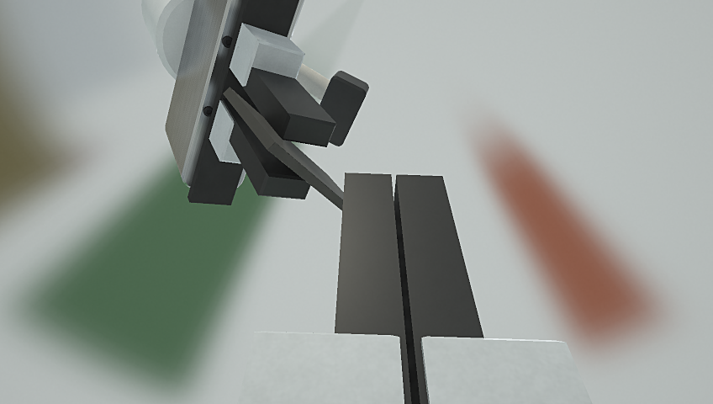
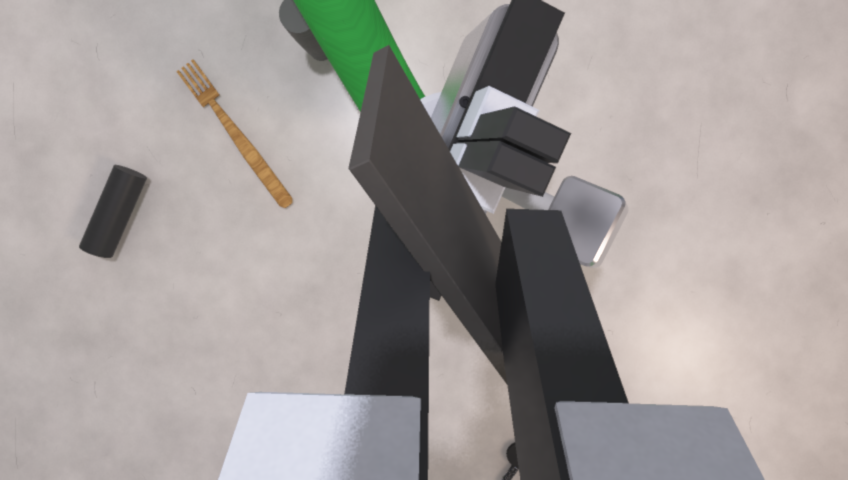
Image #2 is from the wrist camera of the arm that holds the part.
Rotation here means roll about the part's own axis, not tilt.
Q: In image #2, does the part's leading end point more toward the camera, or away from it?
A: away

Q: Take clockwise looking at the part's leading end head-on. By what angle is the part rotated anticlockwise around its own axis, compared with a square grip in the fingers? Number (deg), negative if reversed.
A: -29
